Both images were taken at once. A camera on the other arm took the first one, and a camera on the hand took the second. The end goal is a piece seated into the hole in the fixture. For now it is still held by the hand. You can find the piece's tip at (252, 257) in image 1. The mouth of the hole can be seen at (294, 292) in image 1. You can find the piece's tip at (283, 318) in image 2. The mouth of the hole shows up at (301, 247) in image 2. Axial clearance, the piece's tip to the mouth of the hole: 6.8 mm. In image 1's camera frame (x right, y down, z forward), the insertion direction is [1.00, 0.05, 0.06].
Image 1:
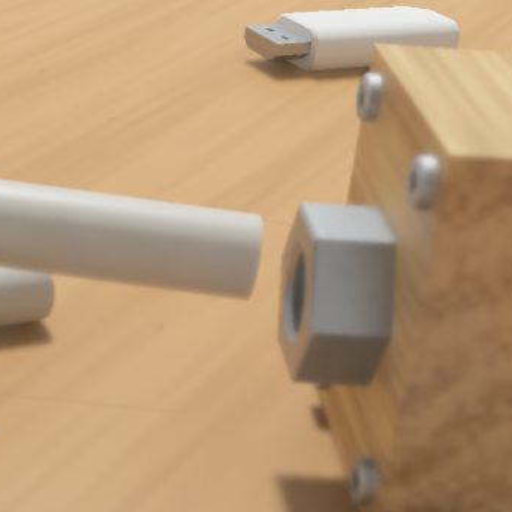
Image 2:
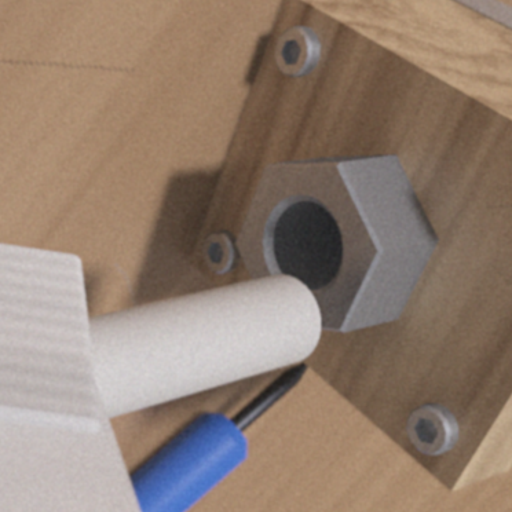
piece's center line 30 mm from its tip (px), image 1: (3, 224)
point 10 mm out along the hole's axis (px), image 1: (214, 287)
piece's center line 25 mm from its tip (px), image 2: (122, 361)
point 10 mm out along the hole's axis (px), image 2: (240, 258)
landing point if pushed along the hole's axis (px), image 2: (324, 309)
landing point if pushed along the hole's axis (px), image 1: (308, 261)
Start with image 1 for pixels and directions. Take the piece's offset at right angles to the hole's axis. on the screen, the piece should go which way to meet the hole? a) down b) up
a
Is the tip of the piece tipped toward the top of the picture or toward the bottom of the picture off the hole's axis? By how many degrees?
down, 4.3°
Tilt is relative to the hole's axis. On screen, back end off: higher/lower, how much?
Higher, 4.3°
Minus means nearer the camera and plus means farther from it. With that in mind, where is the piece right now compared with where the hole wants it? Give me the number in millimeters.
-6.9 mm
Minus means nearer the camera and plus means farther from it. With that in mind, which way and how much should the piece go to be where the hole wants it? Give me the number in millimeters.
+6.9 mm
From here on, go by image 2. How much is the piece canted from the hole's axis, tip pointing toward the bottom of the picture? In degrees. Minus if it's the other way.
-1.0
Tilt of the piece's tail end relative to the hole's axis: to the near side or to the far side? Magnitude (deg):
near side, 4.2°
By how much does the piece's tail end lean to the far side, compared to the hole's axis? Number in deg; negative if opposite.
-4.2
